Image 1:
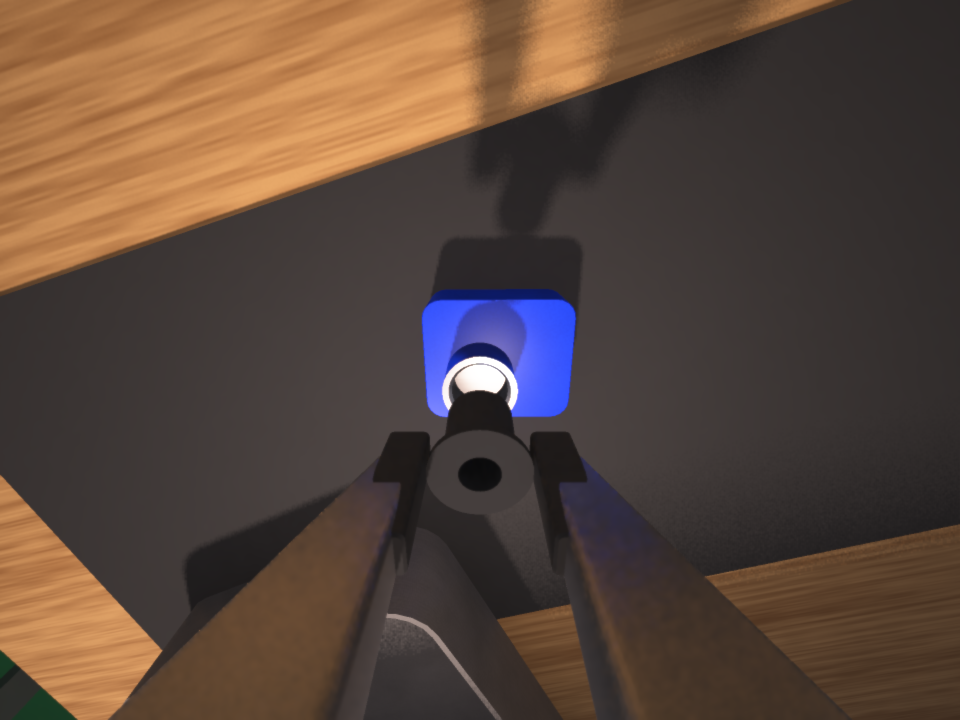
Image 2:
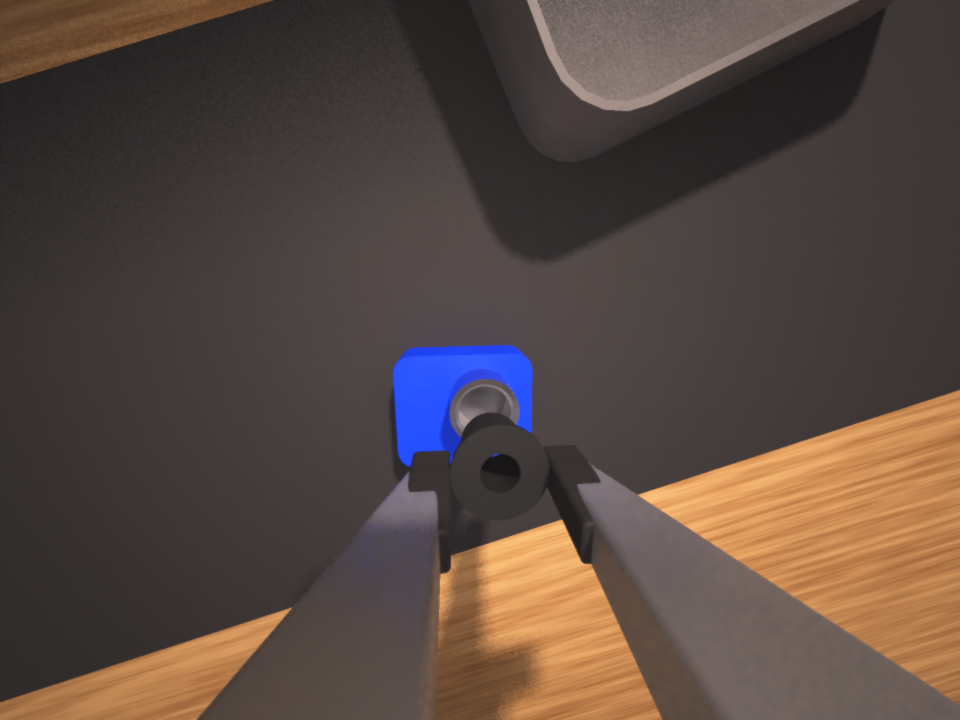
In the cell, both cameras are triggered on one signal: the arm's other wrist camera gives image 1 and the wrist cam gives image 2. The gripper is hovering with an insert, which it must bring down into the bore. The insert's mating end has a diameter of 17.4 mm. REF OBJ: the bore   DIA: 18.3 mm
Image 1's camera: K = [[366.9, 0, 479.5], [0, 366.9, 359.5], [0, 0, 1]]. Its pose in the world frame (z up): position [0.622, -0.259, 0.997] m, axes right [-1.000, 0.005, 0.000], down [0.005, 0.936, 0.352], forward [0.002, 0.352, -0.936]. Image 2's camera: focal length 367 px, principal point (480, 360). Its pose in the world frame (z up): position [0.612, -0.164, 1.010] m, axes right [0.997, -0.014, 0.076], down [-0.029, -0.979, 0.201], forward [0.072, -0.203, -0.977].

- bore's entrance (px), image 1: (479, 392)
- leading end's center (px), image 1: (479, 417)
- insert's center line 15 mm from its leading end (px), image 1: (479, 453)
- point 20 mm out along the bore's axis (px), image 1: (479, 424)
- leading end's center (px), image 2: (490, 441)
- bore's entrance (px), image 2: (484, 412)
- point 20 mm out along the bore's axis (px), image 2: (490, 436)
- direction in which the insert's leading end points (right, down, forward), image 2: [-0.07, -0.13, 0.99]
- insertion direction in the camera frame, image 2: [-0.08, -0.20, 0.98]
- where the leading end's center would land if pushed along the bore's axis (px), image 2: (484, 417)
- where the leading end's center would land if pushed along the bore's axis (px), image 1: (479, 387)

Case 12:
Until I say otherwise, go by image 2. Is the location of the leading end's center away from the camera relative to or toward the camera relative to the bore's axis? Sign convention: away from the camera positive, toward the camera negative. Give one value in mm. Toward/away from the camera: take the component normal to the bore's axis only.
+1.7

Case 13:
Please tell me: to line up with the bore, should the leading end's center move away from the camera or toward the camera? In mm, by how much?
1.7 mm toward

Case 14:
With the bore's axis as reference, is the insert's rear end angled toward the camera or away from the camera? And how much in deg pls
4° toward

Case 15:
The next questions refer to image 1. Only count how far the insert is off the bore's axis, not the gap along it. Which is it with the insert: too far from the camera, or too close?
Too close to the camera, 1.7 mm.

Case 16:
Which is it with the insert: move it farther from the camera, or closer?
Move it farther from the camera, 1.7 mm.
